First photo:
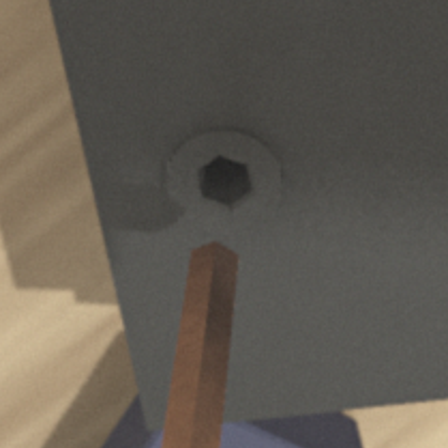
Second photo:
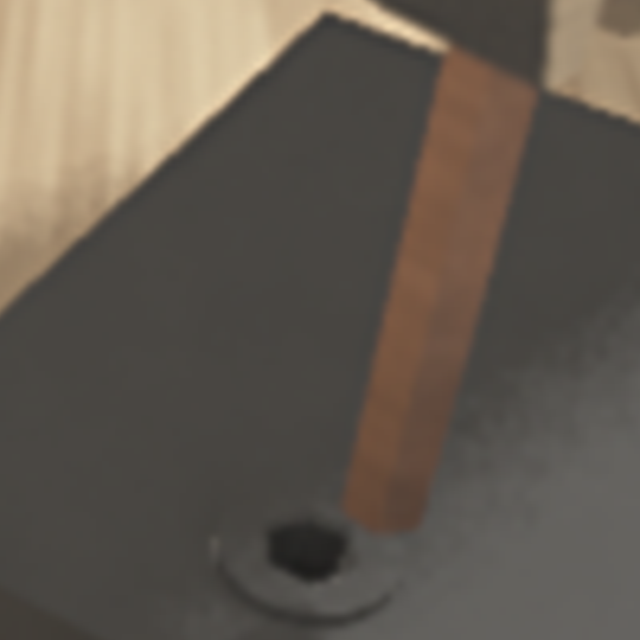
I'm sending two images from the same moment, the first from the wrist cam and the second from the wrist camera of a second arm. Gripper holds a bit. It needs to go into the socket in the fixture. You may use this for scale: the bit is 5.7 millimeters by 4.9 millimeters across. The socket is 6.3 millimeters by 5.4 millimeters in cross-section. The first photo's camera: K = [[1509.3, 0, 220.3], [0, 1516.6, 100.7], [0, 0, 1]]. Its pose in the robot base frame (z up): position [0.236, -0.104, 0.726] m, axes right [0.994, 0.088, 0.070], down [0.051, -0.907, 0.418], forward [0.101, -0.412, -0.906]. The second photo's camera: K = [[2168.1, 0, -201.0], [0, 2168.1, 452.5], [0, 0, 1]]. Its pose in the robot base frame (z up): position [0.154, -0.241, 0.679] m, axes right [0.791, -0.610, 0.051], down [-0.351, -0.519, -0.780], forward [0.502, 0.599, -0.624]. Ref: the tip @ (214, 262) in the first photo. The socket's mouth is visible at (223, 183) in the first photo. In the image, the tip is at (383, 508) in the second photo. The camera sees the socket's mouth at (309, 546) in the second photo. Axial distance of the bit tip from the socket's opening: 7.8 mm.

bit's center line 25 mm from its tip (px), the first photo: (194, 417)
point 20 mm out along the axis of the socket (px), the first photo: (214, 285)
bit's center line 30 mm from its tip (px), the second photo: (478, 127)
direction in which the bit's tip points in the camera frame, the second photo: [0.02, 0.70, 0.71]
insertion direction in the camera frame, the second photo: [0.02, 0.72, 0.70]
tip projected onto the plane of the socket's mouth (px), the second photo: (364, 590)
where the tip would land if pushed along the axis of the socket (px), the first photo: (218, 223)
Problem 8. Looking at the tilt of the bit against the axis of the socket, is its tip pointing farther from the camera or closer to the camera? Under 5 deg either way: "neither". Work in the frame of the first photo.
neither
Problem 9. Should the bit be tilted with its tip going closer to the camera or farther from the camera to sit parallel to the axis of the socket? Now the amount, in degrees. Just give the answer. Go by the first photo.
farther, 1 deg
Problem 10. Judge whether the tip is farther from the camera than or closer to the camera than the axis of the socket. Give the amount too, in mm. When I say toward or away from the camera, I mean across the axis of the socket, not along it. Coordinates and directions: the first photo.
farther, 5.0 mm
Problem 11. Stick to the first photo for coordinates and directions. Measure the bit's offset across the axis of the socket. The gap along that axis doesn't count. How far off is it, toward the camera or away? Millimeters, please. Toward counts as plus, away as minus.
-5.0 mm
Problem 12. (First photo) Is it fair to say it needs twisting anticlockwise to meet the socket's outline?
Yes
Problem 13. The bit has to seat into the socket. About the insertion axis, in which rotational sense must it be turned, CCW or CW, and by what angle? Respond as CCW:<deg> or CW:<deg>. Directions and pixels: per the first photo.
CCW:14
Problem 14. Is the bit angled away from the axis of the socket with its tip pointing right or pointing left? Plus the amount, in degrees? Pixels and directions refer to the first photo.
right, 1 deg
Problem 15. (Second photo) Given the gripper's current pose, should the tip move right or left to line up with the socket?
left
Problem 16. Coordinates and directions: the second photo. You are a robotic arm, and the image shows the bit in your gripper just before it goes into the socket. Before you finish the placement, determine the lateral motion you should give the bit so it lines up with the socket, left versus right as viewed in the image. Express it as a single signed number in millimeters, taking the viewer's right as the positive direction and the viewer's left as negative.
-4.1 mm
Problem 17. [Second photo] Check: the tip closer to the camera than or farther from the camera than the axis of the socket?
closer
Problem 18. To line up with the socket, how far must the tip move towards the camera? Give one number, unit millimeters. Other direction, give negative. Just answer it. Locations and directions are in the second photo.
-2.9
